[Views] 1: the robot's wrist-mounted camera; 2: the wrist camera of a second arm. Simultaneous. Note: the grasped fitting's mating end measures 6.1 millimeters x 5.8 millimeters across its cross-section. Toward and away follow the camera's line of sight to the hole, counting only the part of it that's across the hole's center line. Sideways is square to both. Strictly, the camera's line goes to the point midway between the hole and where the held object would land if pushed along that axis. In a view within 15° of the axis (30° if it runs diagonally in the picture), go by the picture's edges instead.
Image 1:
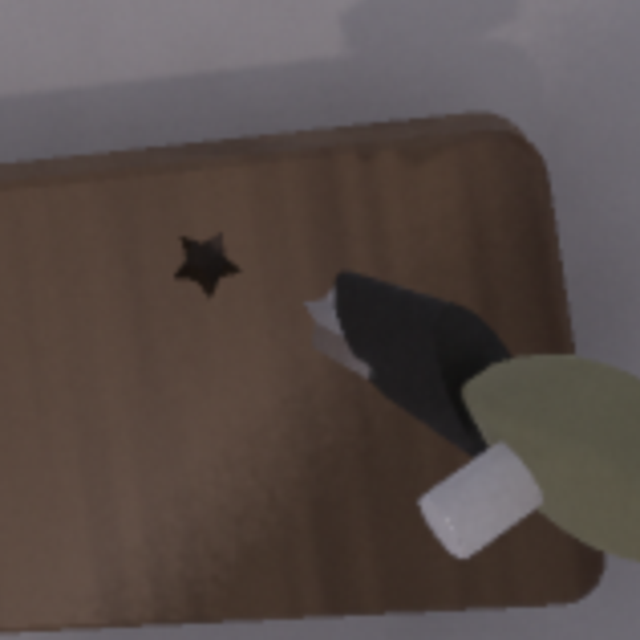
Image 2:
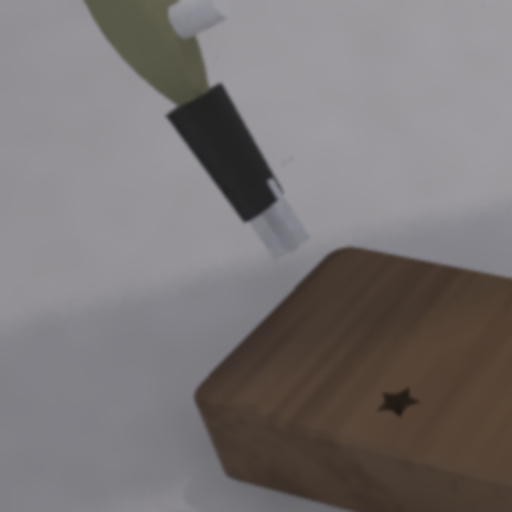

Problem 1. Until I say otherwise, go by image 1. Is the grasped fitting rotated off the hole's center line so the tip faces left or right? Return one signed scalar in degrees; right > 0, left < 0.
-27
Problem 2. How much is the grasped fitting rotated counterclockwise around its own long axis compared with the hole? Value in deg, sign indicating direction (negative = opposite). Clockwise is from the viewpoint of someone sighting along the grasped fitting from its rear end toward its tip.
+21
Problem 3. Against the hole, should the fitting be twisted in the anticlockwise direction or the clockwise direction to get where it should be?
clockwise
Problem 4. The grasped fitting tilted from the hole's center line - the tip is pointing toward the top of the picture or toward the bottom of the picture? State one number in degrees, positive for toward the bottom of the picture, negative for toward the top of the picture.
-1
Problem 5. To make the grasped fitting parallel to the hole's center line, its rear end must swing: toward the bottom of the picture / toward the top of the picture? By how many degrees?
up, 1°
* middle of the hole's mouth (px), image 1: [205, 263]
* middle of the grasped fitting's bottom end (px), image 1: [333, 316]
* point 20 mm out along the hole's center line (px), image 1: [191, 304]
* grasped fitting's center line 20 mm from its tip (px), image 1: [458, 380]
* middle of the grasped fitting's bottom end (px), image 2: [291, 248]
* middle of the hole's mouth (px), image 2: [397, 401]
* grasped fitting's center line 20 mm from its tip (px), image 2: [212, 127]
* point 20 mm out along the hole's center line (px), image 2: [371, 302]
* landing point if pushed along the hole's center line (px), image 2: [332, 383]
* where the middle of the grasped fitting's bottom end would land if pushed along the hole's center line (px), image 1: [332, 258]
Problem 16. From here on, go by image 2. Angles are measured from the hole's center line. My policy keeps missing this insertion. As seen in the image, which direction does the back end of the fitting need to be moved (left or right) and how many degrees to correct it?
Right, 16 degrees
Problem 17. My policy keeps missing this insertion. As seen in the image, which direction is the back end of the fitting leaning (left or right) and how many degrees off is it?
Left, 16 degrees
